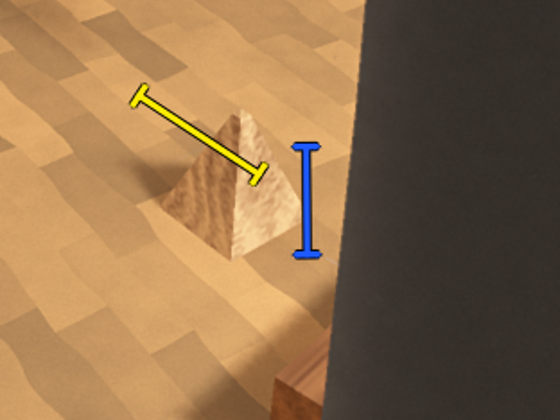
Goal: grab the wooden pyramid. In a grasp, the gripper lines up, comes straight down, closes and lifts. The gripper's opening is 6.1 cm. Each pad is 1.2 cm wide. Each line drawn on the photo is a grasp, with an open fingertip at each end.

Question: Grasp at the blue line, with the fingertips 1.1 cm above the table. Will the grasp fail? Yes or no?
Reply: Yes
